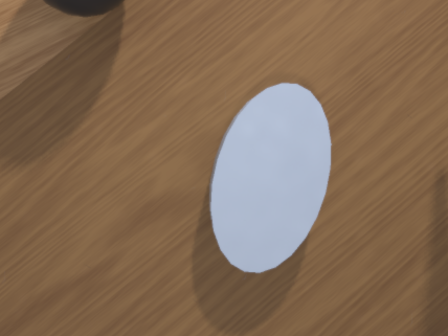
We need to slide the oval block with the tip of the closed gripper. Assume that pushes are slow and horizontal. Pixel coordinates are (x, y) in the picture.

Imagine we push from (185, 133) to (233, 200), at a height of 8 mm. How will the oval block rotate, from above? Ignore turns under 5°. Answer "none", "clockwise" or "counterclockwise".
counterclockwise
